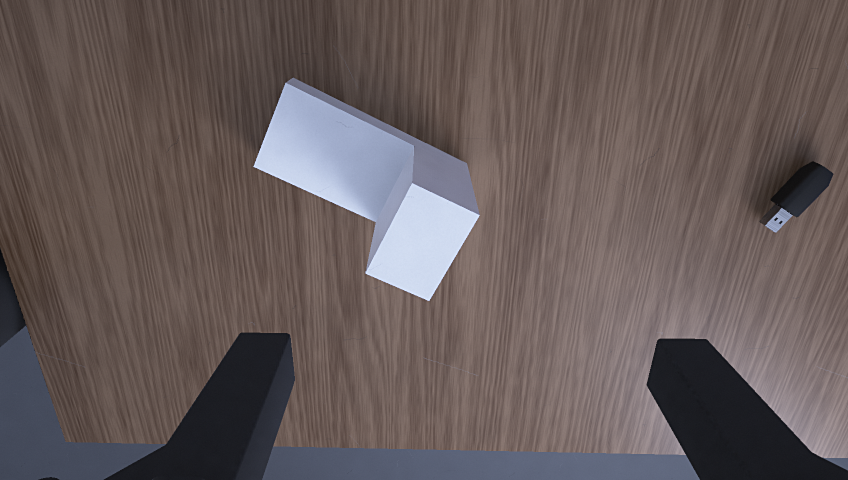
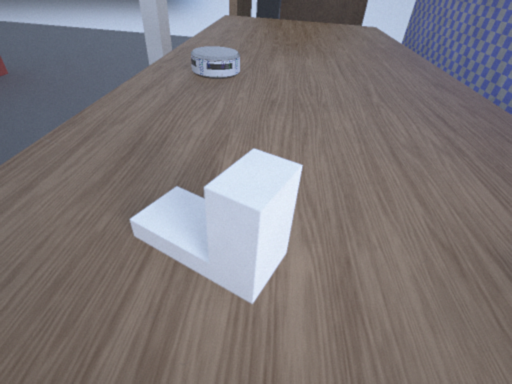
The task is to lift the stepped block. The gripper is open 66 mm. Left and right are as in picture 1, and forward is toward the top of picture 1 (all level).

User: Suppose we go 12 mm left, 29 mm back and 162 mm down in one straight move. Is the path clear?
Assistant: Yes
